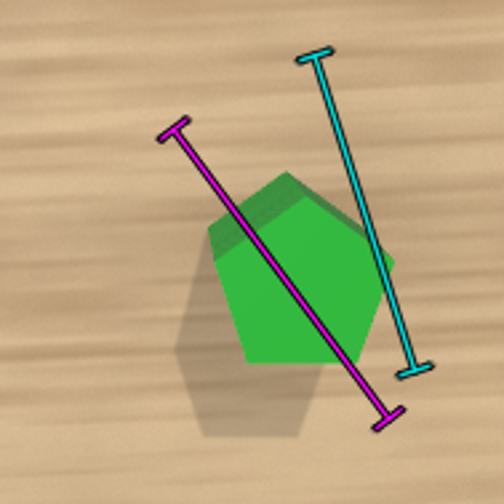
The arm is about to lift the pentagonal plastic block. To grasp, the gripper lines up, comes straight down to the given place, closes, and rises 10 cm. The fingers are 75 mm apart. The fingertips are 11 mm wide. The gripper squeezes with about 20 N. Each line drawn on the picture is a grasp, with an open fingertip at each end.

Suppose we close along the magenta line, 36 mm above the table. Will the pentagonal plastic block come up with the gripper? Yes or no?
Yes
